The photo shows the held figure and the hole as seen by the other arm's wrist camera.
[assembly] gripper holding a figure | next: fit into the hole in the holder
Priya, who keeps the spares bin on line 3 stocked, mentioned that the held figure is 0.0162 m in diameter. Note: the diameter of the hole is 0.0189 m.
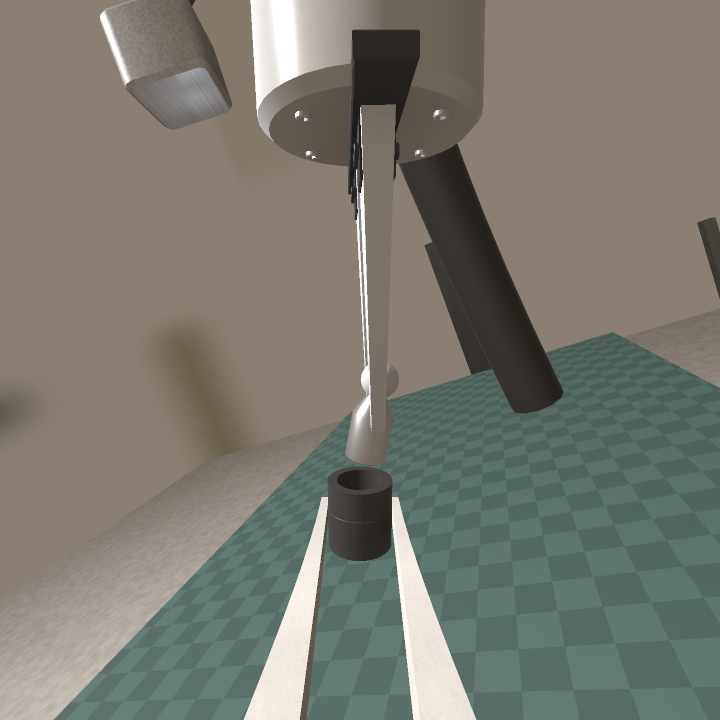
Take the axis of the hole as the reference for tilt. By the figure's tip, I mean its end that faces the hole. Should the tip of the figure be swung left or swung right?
It should be swung right.
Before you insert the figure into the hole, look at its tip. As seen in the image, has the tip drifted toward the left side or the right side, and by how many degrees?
The left side, 10.0 degrees
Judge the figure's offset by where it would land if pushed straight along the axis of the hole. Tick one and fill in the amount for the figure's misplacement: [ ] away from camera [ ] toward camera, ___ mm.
Toward camera, 2.5 mm
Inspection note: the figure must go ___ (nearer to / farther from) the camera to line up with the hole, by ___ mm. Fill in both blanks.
Farther from, 2.5 mm
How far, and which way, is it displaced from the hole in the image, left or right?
2.1 mm right
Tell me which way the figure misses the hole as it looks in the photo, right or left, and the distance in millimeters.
Right, 2.1 millimeters
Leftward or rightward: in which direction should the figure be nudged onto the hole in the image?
Leftward
